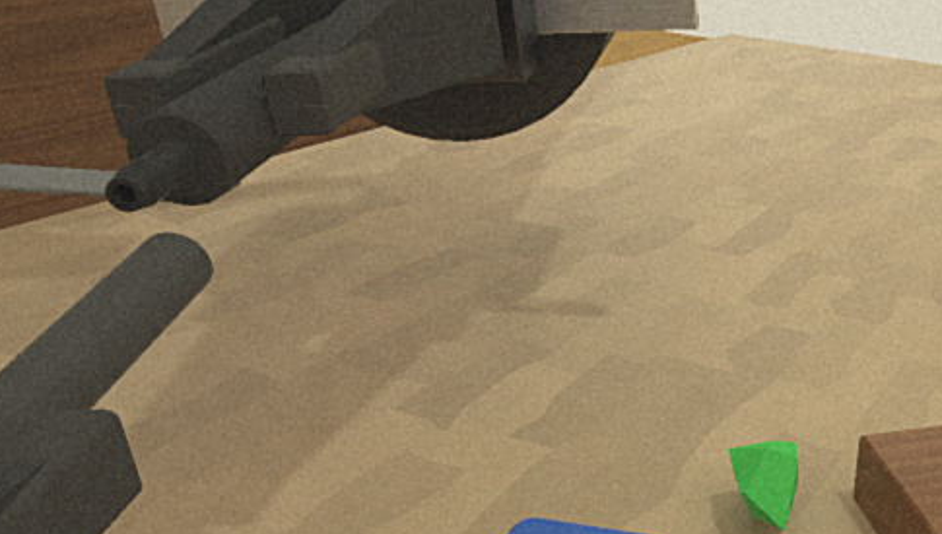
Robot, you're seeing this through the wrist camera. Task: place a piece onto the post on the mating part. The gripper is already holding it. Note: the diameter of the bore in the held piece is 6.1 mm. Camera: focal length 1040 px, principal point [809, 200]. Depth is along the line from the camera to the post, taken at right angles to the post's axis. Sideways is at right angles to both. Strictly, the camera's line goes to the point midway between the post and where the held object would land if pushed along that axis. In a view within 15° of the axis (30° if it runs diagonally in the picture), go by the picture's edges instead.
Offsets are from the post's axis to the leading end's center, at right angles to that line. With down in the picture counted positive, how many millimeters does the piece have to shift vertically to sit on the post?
-10 mm
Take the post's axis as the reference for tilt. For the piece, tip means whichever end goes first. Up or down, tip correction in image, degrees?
Down 4°
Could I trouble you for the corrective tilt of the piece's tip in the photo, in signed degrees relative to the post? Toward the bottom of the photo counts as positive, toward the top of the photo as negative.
+4°
